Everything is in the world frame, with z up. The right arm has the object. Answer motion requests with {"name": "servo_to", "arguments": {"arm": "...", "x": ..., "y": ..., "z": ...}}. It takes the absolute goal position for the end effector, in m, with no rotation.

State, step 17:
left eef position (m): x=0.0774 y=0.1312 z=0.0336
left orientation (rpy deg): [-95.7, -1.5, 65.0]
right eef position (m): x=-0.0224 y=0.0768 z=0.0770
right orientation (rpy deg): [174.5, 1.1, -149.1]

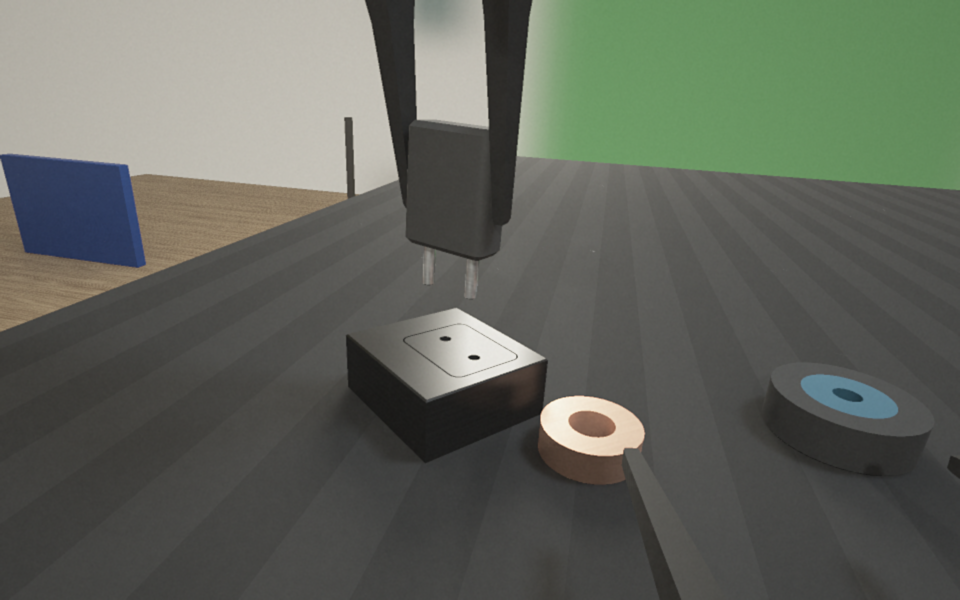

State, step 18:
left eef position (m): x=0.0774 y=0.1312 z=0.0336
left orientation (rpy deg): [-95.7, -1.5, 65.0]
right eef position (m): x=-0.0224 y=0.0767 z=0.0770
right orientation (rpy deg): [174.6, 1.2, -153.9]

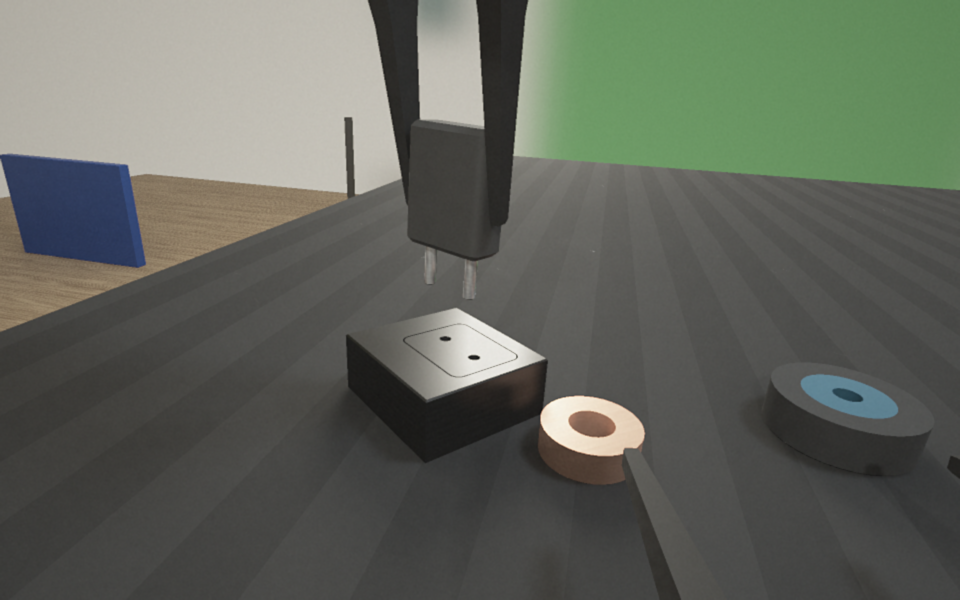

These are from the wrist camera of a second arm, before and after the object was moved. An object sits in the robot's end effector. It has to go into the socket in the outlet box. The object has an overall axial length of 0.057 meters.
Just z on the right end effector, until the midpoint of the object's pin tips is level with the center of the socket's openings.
{"name": "servo_to", "arguments": {"arm": "right", "x": -0.0224, "y": 0.0767, "z": 0.0519}}
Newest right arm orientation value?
[174.6, 1.2, -153.9]
